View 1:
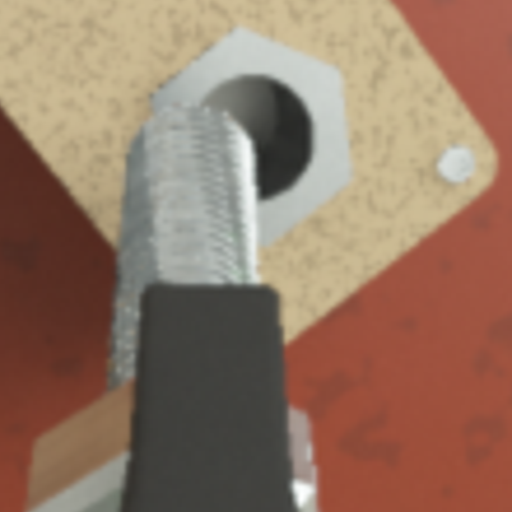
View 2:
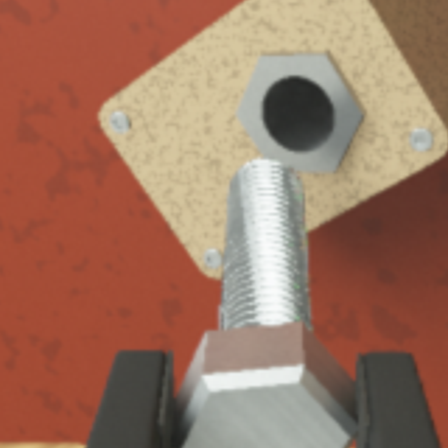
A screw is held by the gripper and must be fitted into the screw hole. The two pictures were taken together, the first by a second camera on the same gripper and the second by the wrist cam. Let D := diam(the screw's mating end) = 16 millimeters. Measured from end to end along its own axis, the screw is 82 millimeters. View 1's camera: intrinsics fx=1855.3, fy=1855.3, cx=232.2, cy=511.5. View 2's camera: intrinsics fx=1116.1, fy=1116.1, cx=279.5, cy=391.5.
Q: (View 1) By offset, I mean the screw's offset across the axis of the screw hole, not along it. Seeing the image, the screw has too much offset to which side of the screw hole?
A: The left
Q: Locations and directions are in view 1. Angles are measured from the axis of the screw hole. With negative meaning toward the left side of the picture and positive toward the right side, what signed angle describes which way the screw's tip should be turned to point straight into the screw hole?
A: -4.1°
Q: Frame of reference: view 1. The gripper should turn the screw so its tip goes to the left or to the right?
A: So the tip goes to the left.
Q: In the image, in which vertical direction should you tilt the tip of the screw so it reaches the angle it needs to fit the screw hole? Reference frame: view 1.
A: Down
